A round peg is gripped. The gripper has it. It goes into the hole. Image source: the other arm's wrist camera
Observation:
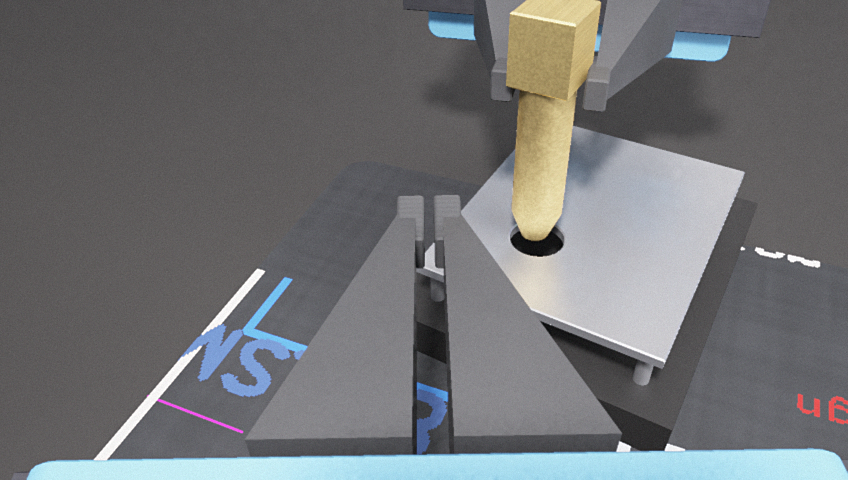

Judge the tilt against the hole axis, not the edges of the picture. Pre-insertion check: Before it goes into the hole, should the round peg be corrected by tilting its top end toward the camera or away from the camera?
Its top end should be tilted 2° toward the camera.

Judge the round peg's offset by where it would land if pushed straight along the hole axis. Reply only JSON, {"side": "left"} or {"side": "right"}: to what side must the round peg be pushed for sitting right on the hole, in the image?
{"side": "right"}

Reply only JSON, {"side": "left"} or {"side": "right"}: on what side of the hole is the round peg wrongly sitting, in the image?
{"side": "left"}

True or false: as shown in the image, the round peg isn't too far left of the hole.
False
